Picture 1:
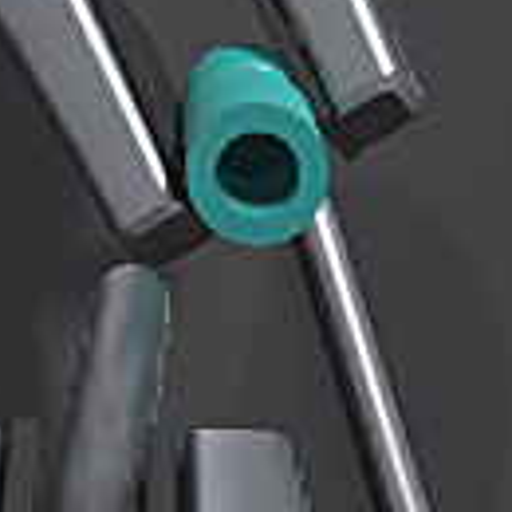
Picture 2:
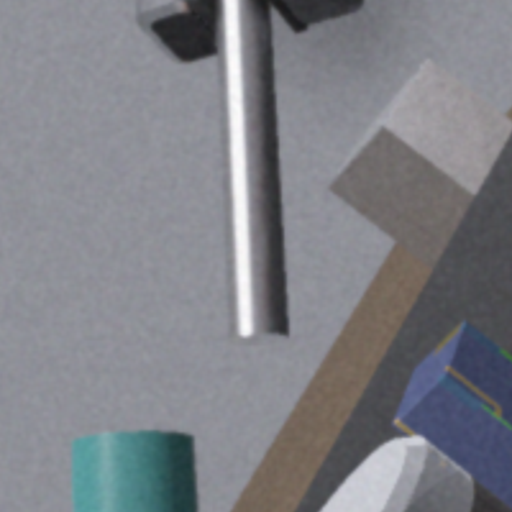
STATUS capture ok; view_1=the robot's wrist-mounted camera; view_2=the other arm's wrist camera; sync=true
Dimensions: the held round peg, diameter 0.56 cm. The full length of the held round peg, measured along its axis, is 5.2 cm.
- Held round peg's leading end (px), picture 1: (130, 304)
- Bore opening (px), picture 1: (257, 173)
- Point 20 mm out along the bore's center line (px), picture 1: (273, 255)
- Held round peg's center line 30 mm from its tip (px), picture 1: (101, 476)
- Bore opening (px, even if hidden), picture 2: (132, 440)
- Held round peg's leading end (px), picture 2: (258, 339)
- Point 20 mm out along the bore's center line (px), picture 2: (123, 219)
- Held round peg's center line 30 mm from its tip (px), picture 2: (244, 35)
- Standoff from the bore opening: 8.4 mm
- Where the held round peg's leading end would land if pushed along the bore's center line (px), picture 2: (267, 436)
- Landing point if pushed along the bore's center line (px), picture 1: (131, 266)

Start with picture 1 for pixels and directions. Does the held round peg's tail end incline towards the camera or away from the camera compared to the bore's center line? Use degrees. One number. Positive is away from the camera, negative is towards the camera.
-0.6

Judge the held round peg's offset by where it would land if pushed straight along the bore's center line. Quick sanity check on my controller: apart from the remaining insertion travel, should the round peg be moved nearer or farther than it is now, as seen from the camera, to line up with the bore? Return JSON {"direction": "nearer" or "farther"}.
{"direction": "nearer"}

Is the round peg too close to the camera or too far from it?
Too far

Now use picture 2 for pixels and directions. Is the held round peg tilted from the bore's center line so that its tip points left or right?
Left

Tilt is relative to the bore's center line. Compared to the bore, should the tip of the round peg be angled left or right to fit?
Right.
